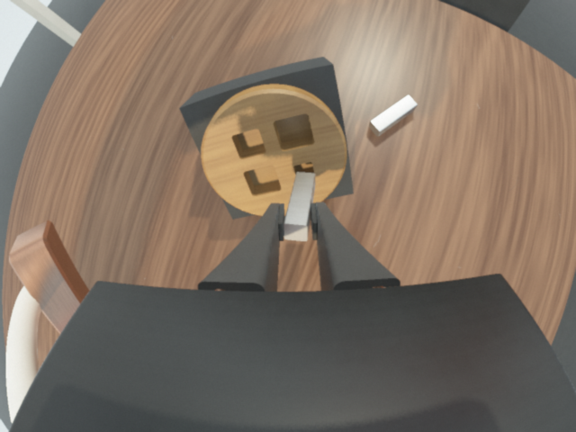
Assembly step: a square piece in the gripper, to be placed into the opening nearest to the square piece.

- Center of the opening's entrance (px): (304,171)
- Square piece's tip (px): (305,180)
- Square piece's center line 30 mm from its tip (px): (298,219)
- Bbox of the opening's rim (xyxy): [292, 161, 315, 181]
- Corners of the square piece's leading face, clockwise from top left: (296,171), (315,173), (315,188), (296,187)
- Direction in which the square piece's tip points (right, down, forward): [0.17, -0.69, 0.70]
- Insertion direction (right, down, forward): [-0.03, -0.66, 0.75]
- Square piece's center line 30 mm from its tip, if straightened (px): (311,217)
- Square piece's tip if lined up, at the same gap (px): (305,180)
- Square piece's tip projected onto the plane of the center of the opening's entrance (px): (304,171)

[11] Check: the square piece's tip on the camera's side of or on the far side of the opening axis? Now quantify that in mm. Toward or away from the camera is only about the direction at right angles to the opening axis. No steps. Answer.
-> 0 mm

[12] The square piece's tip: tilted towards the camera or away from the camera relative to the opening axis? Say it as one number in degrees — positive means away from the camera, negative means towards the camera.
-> -1

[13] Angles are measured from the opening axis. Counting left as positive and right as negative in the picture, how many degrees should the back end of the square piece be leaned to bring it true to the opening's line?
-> -12°

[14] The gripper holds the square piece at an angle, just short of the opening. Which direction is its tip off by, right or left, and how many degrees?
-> Right, 12 degrees

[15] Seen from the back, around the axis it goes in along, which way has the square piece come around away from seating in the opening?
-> Clockwise

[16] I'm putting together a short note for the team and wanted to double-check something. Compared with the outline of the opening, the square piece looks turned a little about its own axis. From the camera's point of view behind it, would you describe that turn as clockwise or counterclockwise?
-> Clockwise
